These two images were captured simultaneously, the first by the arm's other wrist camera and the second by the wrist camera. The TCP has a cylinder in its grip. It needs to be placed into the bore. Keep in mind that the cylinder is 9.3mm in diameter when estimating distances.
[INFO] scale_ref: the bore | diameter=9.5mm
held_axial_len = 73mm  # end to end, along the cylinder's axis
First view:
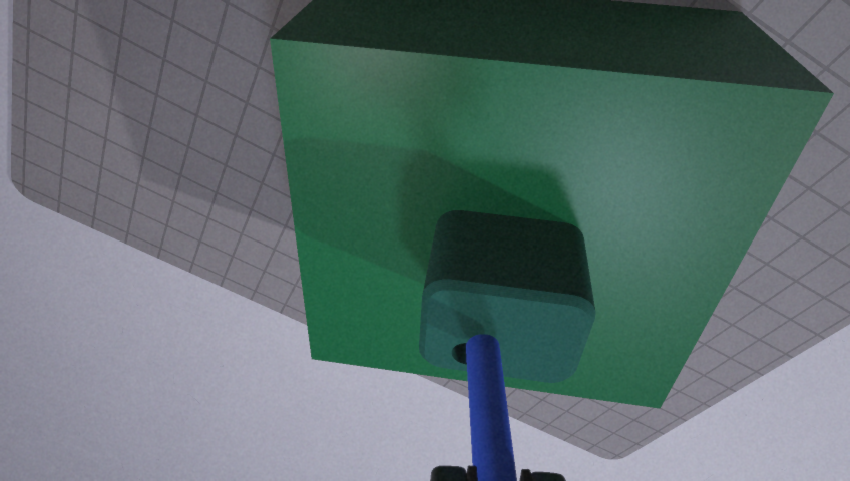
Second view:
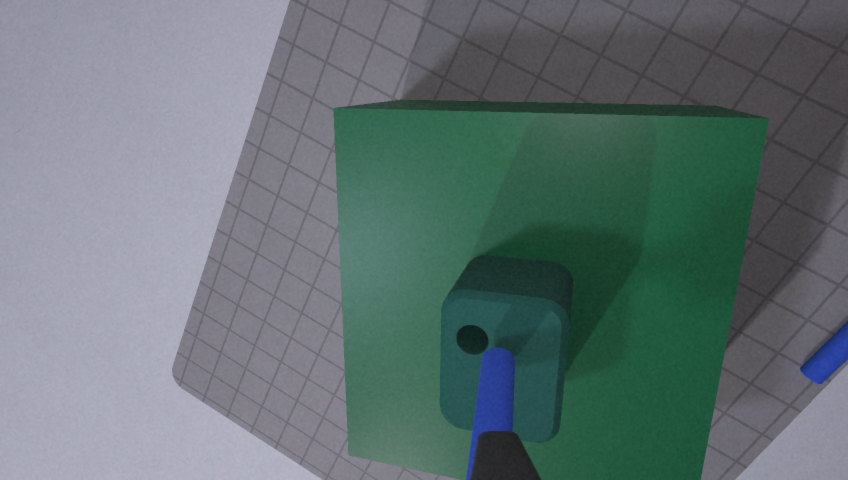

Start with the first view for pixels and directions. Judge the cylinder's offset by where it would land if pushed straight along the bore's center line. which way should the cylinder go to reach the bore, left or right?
left
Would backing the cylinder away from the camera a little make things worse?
No
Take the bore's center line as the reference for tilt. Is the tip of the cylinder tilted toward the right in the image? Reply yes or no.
no
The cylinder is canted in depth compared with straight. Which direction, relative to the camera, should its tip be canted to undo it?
Toward the camera
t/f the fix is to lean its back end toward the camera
false
